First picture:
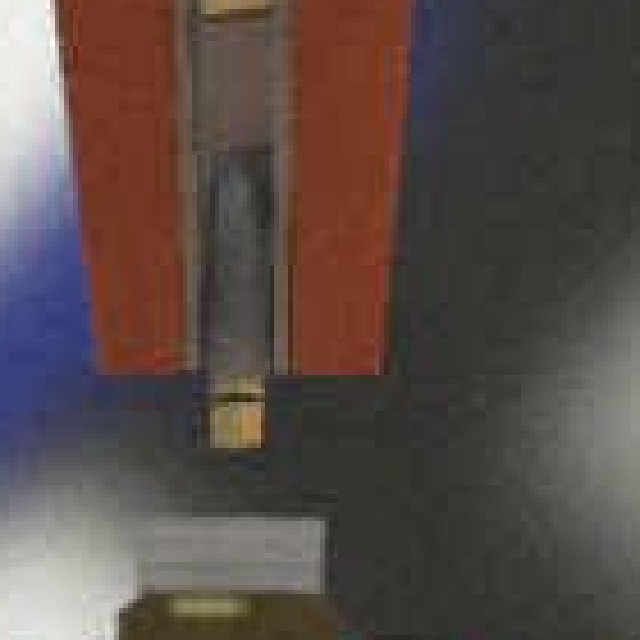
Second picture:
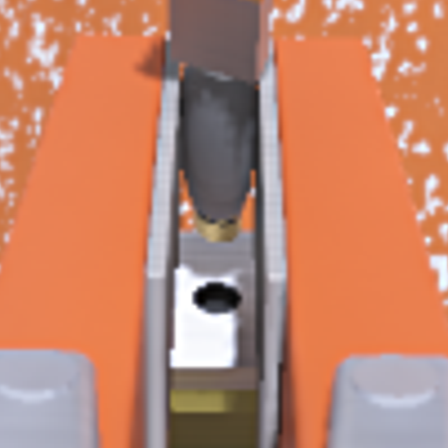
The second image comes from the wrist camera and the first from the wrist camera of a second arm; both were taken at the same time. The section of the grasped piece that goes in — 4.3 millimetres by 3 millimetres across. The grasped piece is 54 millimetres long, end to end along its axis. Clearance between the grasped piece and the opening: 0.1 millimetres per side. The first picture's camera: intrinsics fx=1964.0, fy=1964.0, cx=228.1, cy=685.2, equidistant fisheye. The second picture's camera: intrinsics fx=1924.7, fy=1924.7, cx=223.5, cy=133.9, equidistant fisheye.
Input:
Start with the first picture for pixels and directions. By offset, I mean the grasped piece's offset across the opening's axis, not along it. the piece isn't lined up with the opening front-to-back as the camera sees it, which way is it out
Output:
back, away from the camera
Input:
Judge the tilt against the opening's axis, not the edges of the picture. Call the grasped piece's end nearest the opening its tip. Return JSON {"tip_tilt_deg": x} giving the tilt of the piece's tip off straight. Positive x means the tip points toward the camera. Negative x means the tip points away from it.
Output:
{"tip_tilt_deg": 6}
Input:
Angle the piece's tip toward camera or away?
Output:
away
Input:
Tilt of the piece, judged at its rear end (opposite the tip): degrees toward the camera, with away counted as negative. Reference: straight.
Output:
-6°
